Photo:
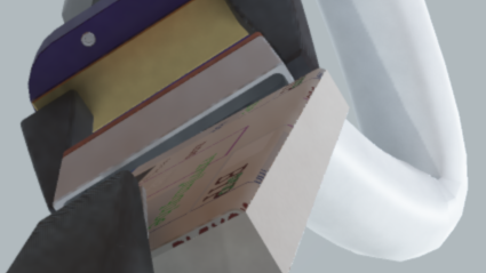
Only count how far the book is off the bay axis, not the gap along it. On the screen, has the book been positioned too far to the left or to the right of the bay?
It has been positioned too far to the right.

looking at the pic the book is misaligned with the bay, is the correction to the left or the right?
to the left

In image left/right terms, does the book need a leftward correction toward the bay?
Yes

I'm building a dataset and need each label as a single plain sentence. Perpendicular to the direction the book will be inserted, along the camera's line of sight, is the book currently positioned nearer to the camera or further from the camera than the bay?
It is positioned nearer to the camera.

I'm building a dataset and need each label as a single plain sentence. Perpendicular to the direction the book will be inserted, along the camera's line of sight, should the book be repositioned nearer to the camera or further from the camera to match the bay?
It should be repositioned further from the camera.

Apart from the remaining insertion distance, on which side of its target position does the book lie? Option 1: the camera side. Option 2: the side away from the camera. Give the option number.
1

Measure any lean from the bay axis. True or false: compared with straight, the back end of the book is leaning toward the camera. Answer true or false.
true

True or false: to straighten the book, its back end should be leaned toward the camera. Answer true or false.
false

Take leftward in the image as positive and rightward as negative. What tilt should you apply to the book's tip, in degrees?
16.6°
